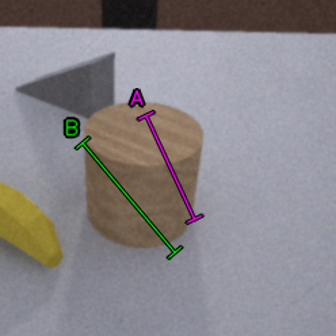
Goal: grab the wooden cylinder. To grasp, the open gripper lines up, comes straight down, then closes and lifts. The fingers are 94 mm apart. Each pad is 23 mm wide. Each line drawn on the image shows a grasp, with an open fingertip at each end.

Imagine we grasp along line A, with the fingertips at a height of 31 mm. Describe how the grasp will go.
It's held firmly, and lifts cleanly.
